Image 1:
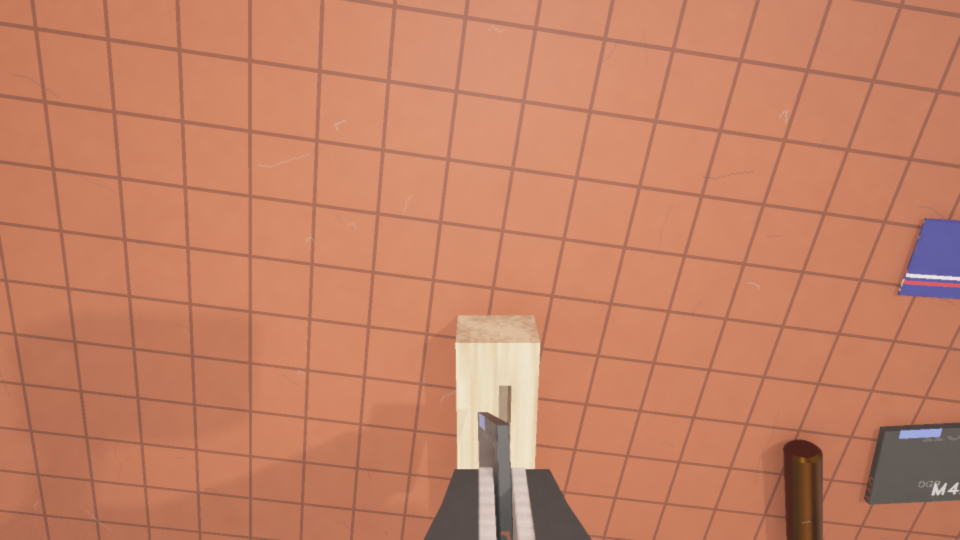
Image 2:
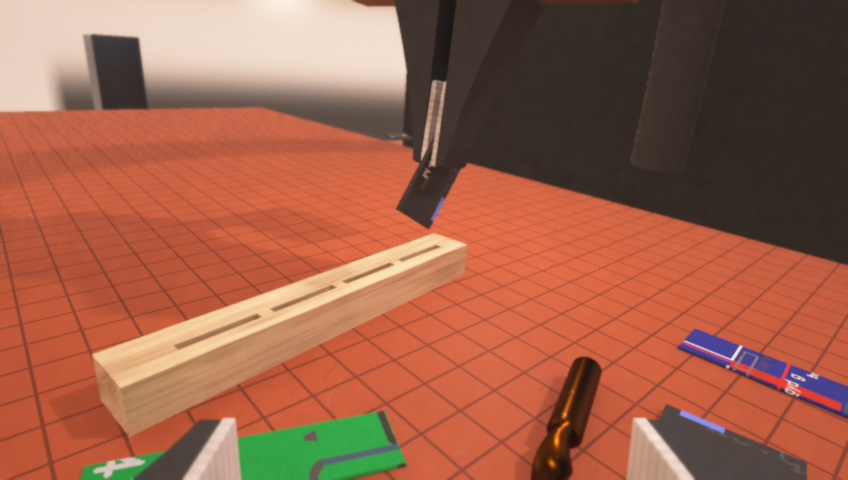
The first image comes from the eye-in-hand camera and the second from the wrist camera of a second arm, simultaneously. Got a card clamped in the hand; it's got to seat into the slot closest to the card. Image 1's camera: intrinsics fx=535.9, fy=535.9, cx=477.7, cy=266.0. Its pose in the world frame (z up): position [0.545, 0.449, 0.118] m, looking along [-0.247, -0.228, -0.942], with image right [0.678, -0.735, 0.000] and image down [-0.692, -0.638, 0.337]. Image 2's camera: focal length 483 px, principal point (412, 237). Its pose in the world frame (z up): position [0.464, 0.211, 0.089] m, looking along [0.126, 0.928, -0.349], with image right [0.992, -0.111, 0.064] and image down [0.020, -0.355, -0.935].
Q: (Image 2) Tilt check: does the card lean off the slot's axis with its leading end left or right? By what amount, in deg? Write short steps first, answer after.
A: Leading end at (413, 219)
20 mm back along its center line: (436, 176)
If it were straight, that would be at (416, 171)
The difference has a component of 20.1 px right
At about 2.51 px/mm, that's 20.1 / 2.51 = 8.0 mm
Its rear end leans asin(8.0 / 20) = 24° that way, so its leading end points left
=> left, 24°

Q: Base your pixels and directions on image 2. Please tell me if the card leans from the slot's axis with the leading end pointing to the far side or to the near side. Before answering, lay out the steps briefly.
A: If it were straight, the card would be seen about 72° from end-on
It's seen about 93° from end-on
Its rear end leans 93 - 72 = 21° to the far side, so its leading end points to the near side
=> near side

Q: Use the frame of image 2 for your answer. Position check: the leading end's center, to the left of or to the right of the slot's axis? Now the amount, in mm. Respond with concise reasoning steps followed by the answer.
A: Leading end at (413, 219), slot at (420, 252)
Gap along the axis ≈ 13.0 mm
Pushed straight in, it lands at (411, 249)
Its miss has a component of 9.4 px left
Scale that way ≈ 2.43 px/mm
Offset = 9.4 / 2.43 = 3.9 mm
=> left, 3.9 mm

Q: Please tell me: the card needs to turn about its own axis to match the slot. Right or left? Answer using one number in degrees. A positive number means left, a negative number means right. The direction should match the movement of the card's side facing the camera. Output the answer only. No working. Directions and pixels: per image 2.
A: 0

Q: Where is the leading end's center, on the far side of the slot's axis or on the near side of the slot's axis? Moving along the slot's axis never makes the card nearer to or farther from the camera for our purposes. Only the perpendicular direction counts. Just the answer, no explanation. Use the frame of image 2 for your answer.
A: far side

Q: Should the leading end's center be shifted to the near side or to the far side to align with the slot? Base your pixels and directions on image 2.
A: near side
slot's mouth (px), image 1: (504, 431)
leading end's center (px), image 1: (483, 471)
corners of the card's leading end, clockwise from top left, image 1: (477, 412), (487, 411), (490, 532), (480, 533)
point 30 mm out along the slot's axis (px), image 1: (512, 536)
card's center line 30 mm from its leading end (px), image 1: (503, 503)
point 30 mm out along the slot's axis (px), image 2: (425, 181)
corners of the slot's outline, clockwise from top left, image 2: (397, 259), (436, 244), (441, 246), (402, 261)
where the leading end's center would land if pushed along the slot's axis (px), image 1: (483, 432)

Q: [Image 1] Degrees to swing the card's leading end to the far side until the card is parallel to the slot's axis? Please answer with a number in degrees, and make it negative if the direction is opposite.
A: -31

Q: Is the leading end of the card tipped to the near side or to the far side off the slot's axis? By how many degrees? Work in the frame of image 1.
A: far side, 31°
